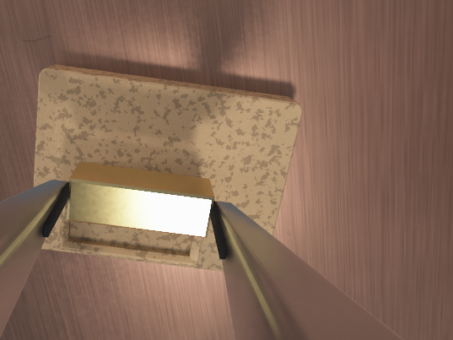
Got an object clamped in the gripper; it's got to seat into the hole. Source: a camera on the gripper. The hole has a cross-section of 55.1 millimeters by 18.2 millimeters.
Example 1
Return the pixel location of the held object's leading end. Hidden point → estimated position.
[142, 188]
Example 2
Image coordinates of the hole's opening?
[130, 233]
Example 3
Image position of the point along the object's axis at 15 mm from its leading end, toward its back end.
[140, 203]
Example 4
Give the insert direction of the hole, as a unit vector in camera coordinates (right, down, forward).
[0.01, -0.31, 0.95]
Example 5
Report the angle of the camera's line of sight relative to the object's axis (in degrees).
22
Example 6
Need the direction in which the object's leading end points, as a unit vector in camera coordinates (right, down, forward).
[0.01, -0.31, 0.95]
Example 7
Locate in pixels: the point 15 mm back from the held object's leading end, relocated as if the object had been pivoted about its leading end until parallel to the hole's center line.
[140, 203]
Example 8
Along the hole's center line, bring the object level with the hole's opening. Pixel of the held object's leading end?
[142, 187]
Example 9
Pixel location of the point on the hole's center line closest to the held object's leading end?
[130, 234]
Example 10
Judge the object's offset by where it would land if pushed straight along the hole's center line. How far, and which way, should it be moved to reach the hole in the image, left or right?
2.1 mm left
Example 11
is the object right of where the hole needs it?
yes
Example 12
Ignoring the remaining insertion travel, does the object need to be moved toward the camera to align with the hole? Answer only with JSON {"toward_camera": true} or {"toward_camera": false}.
{"toward_camera": false}
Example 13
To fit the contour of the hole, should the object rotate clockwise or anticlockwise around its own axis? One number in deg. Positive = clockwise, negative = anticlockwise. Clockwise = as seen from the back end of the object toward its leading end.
0
